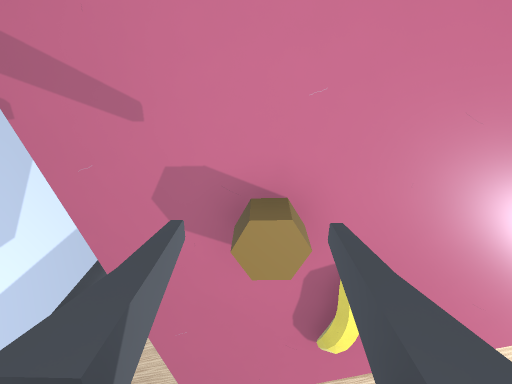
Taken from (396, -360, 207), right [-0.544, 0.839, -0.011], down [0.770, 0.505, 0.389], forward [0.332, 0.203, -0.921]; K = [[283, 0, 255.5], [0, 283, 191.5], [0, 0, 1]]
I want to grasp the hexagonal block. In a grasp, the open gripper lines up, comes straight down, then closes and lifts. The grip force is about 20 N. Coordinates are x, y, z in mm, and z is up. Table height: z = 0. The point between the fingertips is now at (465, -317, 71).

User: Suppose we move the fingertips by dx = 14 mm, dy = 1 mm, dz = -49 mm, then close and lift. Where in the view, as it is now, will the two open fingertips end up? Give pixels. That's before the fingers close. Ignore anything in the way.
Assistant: (192, 208) and (302, 210)

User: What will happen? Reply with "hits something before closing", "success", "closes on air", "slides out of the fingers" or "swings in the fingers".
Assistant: slides out of the fingers

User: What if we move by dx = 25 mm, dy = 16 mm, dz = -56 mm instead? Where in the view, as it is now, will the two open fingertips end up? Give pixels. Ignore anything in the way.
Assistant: (205, 225) and (308, 227)

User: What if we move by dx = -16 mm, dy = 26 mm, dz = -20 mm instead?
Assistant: (242, 213) and (370, 216)

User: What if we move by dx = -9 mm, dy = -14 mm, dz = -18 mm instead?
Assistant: (177, 190) and (312, 192)

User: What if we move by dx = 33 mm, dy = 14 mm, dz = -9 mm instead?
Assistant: (183, 269) and (310, 272)
